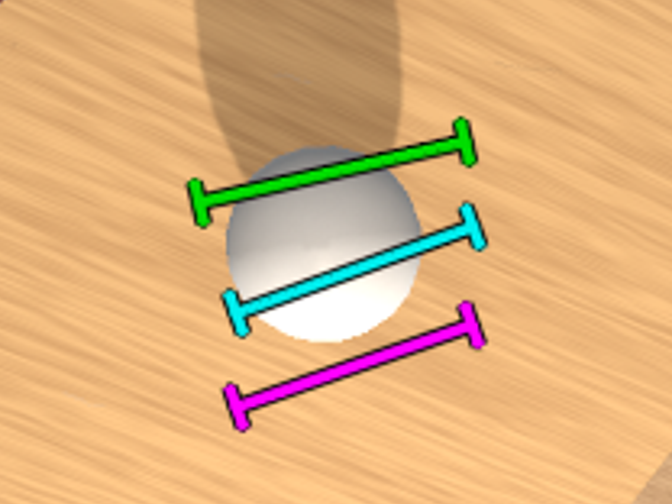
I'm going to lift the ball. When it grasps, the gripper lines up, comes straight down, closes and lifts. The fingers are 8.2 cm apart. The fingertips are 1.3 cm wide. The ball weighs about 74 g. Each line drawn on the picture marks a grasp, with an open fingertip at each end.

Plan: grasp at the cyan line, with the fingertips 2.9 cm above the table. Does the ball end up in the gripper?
Yes
